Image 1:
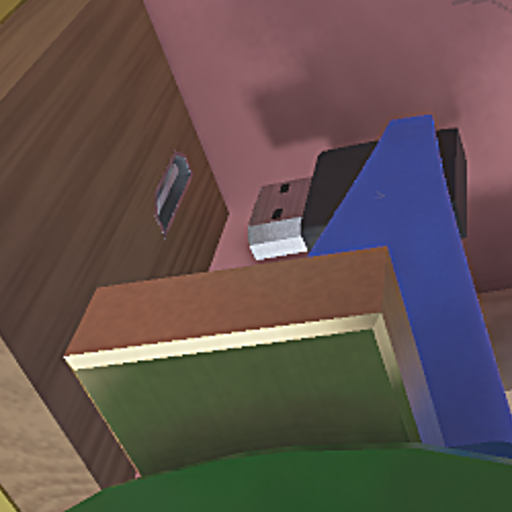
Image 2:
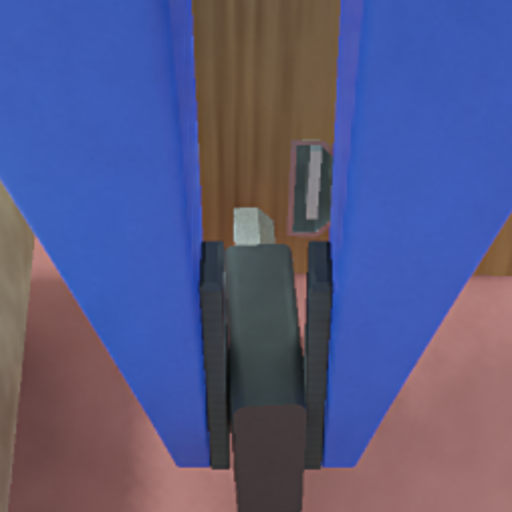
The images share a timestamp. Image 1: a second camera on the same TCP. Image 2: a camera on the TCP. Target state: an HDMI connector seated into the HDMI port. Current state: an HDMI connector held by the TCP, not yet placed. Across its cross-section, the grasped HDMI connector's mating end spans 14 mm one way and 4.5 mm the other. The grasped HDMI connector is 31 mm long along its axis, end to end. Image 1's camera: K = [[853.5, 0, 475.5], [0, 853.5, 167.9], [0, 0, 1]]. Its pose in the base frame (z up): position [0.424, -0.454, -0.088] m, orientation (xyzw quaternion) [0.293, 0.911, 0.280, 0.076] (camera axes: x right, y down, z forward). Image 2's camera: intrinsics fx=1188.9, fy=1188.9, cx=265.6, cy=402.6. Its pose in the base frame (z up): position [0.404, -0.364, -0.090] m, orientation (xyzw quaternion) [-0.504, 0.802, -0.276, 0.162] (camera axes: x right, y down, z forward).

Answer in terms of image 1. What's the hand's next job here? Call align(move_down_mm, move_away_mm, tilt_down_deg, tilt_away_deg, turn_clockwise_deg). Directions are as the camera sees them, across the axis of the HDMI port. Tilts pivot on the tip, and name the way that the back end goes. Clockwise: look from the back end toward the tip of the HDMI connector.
align(-6.2, -3.9, 2, 3, 1)
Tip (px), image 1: (259, 217)
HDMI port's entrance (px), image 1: (172, 187)
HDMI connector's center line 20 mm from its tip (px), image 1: (388, 193)
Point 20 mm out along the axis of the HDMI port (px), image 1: (306, 167)
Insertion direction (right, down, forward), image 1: [-0.99, 0.15, 0.07]
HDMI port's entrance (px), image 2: (314, 190)
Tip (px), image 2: (253, 250)
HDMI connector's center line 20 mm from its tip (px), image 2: (263, 382)
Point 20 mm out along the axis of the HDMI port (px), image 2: (318, 312)
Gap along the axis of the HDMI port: 10.7 mm
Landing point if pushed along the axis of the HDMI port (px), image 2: (254, 188)
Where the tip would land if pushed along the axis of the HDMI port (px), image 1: (189, 228)
